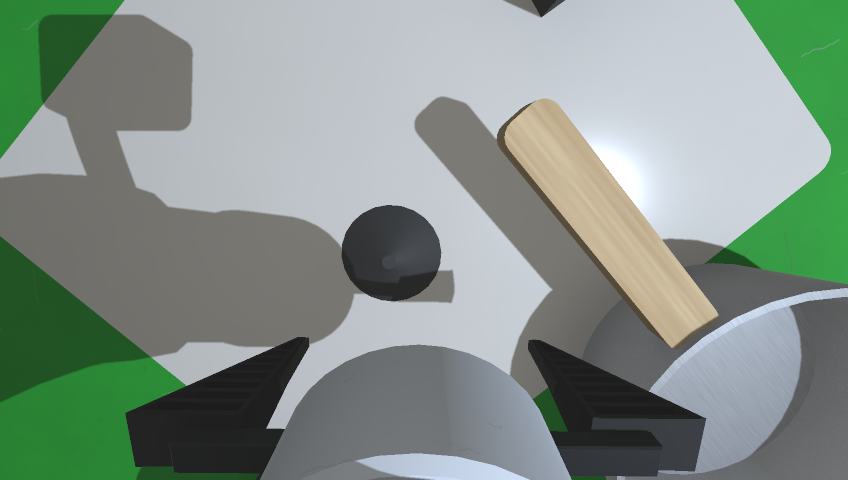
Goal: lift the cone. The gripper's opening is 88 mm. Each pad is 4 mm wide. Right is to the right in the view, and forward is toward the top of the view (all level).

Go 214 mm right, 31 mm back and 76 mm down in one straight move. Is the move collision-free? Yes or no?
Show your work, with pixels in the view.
Path of the gripper's tip: (418, 343) to (762, 327)
Height above the table: 57 mm to -20 mm
After 40 mm, a finger hits the pan at (663, 375).
Answer: No
